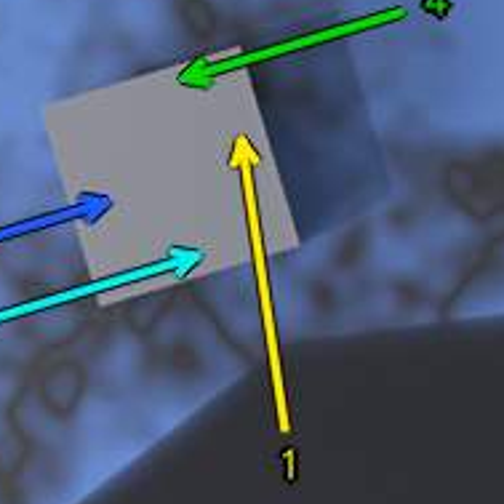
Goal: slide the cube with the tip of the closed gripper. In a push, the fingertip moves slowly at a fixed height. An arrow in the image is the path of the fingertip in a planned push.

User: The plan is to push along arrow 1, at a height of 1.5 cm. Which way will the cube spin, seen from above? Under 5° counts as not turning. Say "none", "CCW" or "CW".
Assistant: CCW
